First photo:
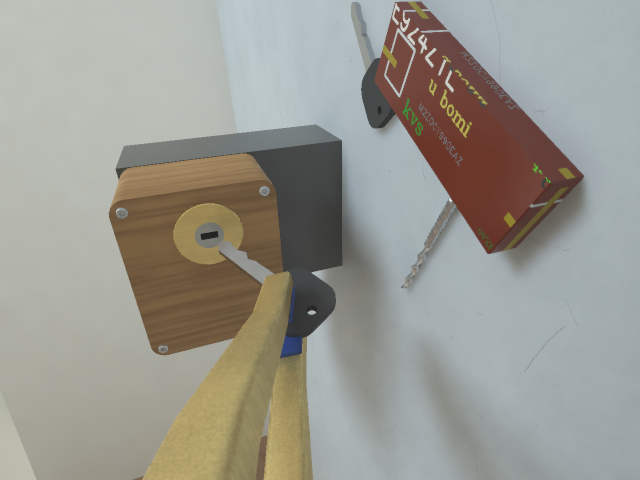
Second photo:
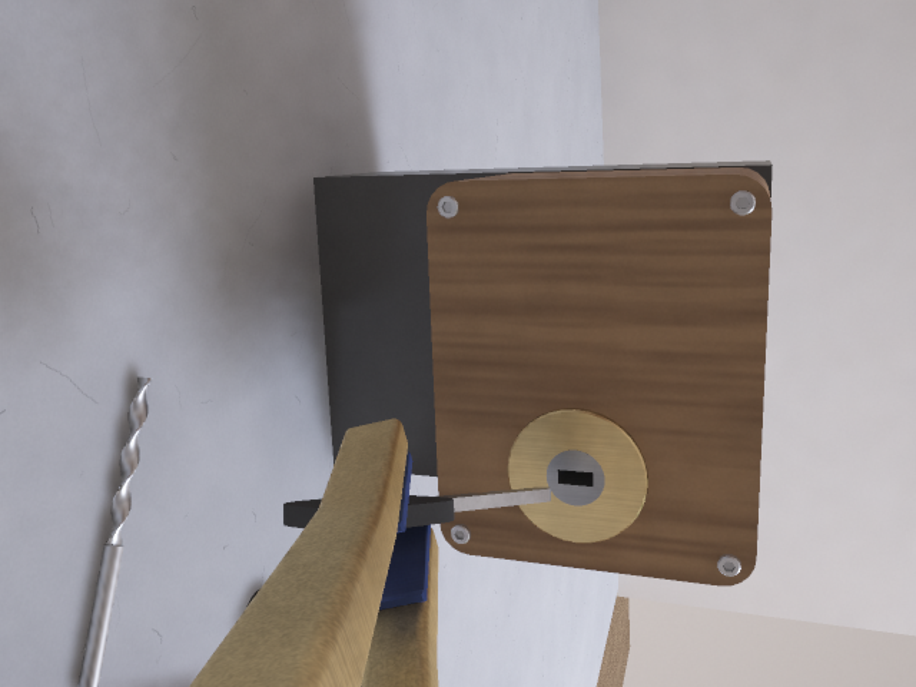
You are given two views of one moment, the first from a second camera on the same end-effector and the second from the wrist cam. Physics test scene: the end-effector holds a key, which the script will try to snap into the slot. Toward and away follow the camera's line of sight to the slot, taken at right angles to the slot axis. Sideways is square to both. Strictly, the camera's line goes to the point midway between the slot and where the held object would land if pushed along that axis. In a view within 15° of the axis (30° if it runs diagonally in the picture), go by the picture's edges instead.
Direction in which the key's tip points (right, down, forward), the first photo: [-0.75, -0.47, 0.46]
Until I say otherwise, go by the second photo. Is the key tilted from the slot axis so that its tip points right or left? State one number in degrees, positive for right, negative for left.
+33
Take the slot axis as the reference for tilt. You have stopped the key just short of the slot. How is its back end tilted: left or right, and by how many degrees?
Left, 33°
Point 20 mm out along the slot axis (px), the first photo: (214, 256)
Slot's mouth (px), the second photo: (575, 478)
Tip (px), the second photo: (547, 493)
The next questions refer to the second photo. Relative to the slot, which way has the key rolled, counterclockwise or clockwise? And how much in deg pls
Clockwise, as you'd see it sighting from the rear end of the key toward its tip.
Counterclockwise, 10°
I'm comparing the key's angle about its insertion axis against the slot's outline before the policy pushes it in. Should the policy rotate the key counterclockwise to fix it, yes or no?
No.
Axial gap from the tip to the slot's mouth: 10.1 mm
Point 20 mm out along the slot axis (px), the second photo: (555, 514)
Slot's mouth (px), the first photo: (209, 235)
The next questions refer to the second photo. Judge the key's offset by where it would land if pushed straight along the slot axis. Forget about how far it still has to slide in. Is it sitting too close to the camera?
No
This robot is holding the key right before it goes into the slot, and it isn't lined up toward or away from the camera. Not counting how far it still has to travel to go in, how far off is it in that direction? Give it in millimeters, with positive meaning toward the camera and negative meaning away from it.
-1.8 mm
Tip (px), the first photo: (220, 243)
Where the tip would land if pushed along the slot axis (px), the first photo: (218, 233)
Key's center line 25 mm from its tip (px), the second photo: (459, 502)
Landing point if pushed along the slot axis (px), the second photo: (557, 476)
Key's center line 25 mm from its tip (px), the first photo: (259, 272)
